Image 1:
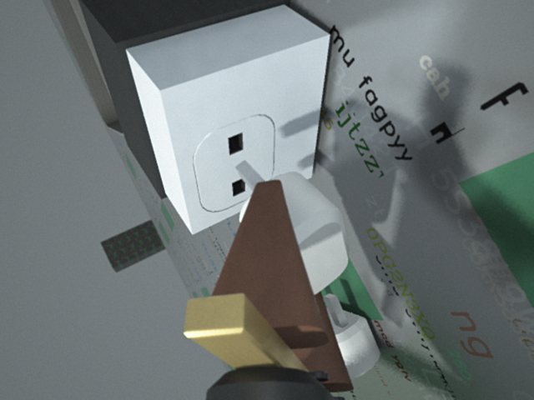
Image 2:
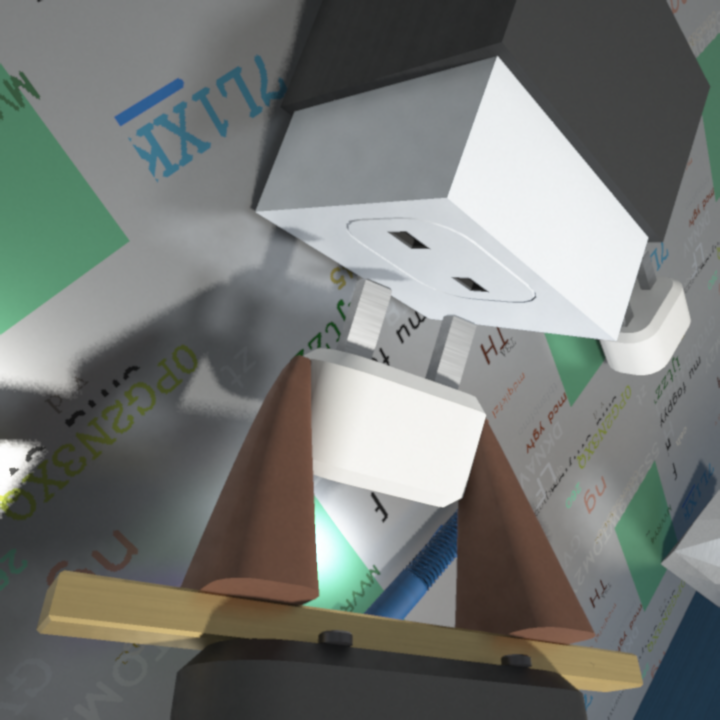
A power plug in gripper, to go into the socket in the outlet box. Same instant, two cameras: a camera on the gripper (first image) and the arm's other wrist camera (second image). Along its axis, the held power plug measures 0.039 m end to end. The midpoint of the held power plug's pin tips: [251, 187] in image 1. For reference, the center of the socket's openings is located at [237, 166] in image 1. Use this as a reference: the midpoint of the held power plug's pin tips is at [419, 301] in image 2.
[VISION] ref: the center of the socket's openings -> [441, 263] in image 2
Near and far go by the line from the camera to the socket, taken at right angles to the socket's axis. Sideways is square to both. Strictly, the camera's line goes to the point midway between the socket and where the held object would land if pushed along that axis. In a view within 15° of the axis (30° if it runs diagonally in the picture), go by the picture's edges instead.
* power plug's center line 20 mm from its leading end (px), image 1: [283, 222]
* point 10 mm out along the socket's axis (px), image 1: [251, 183]
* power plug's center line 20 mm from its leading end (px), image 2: [392, 392]
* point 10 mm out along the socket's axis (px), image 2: [426, 306]
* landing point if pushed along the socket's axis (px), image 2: [434, 259]
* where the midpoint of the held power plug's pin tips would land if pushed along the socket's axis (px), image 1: [238, 170]
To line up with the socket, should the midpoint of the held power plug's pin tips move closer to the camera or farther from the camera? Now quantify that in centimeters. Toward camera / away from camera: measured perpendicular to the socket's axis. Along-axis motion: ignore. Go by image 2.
0.14 cm farther
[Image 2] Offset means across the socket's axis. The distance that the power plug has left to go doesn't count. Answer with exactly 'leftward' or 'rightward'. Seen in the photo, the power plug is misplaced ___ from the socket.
leftward
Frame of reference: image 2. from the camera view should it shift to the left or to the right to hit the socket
to the right
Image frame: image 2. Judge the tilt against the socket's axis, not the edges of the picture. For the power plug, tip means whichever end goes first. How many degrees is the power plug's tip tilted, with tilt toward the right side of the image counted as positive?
-3°
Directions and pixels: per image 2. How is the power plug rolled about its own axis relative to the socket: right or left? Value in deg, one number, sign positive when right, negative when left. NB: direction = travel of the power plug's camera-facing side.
-16
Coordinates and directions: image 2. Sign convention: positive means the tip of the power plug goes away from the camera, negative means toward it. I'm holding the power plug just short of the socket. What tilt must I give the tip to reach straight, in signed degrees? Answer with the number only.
3
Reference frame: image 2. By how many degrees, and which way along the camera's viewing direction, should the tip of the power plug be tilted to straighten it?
3° away from the camera
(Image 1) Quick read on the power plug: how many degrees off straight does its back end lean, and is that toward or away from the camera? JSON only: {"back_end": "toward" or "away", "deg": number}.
{"back_end": "toward", "deg": 3}
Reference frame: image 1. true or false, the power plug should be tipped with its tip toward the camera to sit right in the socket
true
